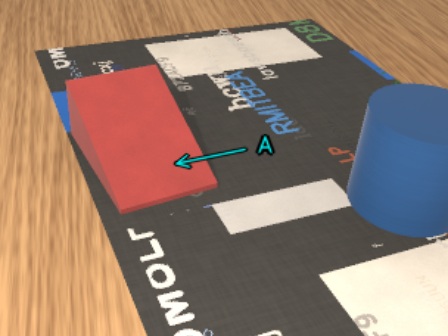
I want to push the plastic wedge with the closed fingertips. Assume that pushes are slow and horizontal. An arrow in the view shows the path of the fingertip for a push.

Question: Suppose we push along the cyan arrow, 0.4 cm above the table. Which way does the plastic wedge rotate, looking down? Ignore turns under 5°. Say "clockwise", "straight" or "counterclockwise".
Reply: clockwise
